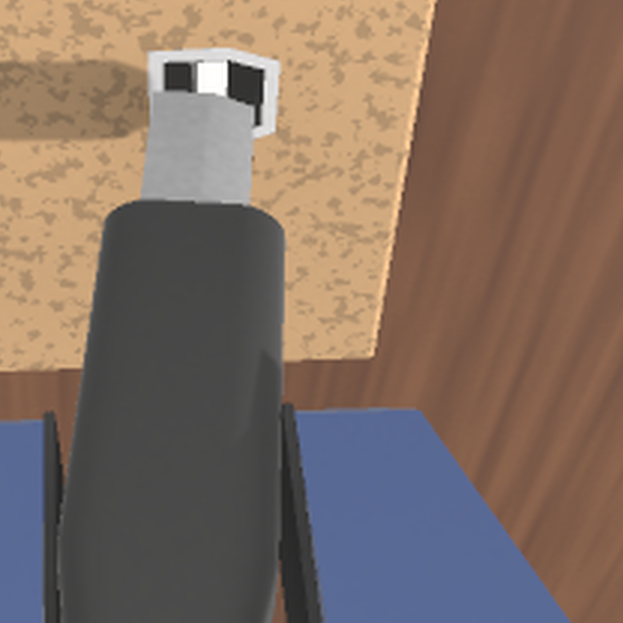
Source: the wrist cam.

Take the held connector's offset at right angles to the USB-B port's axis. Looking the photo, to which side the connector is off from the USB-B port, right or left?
Left
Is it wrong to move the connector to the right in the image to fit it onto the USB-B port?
No
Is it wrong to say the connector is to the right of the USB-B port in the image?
Yes
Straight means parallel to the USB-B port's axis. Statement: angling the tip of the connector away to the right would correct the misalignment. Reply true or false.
false
